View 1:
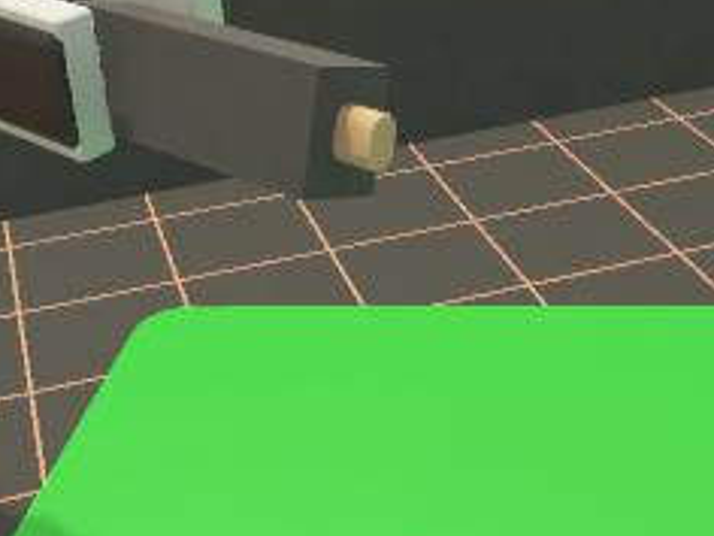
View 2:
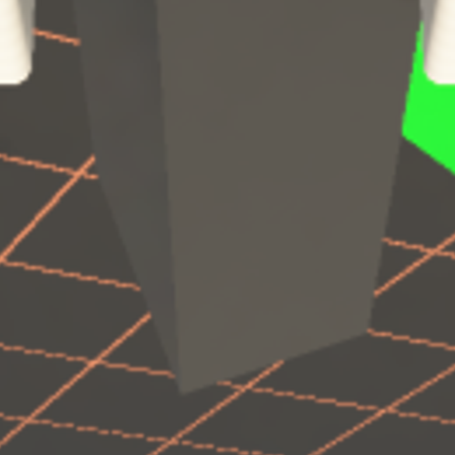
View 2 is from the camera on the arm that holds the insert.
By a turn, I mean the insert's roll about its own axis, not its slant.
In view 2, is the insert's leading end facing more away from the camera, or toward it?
away
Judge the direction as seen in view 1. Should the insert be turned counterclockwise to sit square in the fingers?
yes
